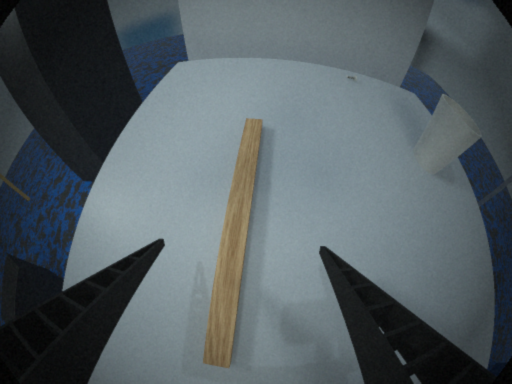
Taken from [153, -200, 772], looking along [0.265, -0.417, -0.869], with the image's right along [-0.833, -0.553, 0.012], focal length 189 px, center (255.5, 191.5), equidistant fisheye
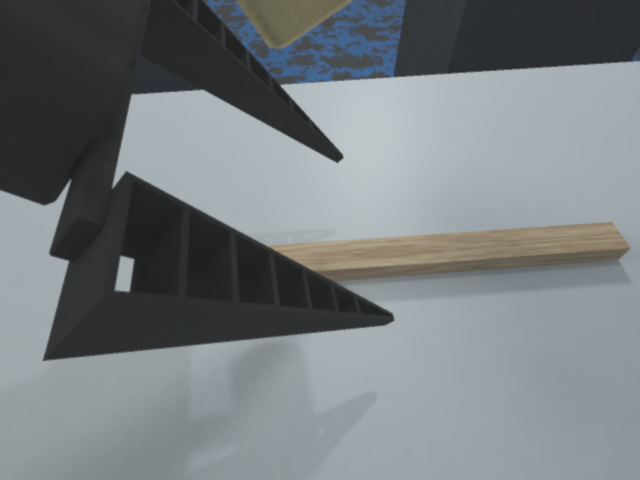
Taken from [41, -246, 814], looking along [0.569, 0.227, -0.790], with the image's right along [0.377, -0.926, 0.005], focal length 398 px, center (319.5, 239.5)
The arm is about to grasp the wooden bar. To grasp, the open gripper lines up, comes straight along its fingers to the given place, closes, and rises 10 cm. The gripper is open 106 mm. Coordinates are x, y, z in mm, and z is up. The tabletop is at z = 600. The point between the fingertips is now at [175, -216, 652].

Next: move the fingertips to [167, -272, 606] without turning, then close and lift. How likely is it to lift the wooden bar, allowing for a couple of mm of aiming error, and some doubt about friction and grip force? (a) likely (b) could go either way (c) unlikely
b

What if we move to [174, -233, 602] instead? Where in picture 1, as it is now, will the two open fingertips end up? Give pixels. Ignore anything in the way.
[198, 242] and [311, 246]

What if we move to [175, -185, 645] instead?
[144, 276] and [294, 290]
